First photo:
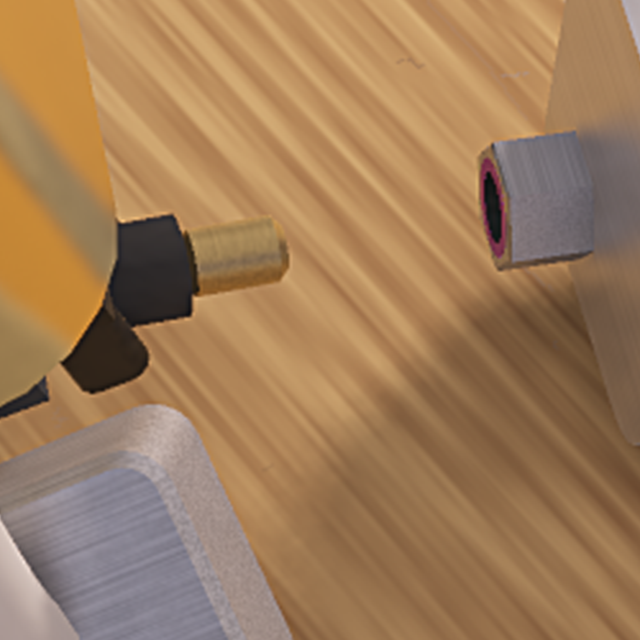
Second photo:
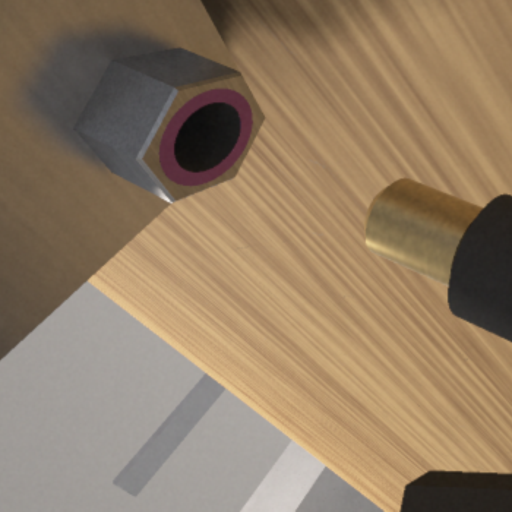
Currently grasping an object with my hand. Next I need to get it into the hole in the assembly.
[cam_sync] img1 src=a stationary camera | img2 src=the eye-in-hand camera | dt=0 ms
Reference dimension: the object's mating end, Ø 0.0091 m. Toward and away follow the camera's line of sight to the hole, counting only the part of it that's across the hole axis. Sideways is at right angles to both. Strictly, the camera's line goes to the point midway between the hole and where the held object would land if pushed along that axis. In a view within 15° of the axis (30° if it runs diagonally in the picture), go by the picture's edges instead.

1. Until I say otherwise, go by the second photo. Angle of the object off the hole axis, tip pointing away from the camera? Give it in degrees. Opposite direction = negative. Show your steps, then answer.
If it were straight, the object would be seen about 60° from end-on
It's seen about 58° from end-on
Its tail end leans 60 - 58 = 2° towards the camera, so its tip points away from the camera
Answer: +2
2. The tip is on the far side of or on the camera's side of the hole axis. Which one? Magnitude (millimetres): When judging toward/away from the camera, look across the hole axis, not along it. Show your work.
The second photo: tip at [383, 211], hole at [208, 137]
The first photo: tip at [283, 247], hole at [493, 207]
Let g be the gap along the axis, d the offset away from the second photo's camera, and s the offset downward in the second photo
s ≈ -0.5 mm
In the second photo it looks 20.0 mm out along the axis: 0.72 g + 0.69 d = 20.0
In the first photo it looks 28.2 mm out along the axis: 0.98 g + 0.19 d - 0.11 s = 28.2
Solving: g = 29.0 mm, d = -1.2 mm
Answer: 1.2 mm to the camera's side
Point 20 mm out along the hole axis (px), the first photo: [347, 228]
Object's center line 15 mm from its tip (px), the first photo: [173, 266]
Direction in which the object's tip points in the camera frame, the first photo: [0.97, -0.19, 0.14]
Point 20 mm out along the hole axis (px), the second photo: [327, 191]
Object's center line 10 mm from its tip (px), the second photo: [455, 241]
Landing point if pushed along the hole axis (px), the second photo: [203, 129]
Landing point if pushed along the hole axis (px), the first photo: [495, 216]
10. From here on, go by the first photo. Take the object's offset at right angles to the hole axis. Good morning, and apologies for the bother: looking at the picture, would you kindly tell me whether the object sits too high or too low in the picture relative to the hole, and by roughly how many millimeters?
Too low, by 1.2 mm
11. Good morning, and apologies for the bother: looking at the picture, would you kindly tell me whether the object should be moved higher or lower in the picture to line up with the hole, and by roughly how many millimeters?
Higher, by 1.2 mm
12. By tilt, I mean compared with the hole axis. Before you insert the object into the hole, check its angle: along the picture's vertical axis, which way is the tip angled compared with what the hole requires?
Up
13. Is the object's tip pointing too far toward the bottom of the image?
No
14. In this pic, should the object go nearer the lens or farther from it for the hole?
Farther
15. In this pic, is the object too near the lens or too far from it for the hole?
Too near
